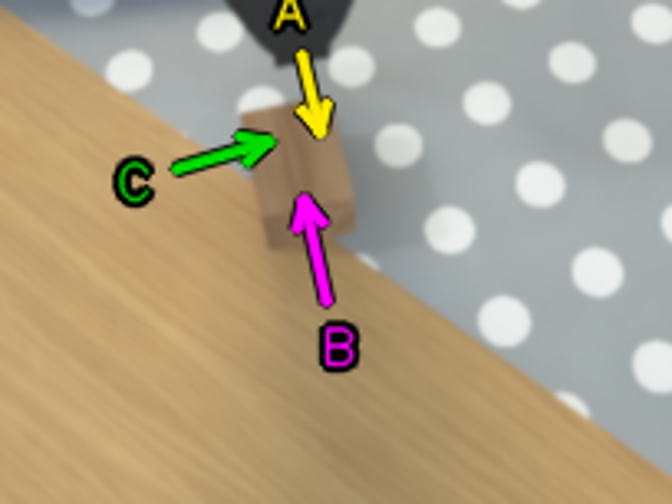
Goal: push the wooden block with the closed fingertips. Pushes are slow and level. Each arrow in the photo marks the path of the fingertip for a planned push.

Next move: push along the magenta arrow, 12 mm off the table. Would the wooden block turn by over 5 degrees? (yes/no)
no
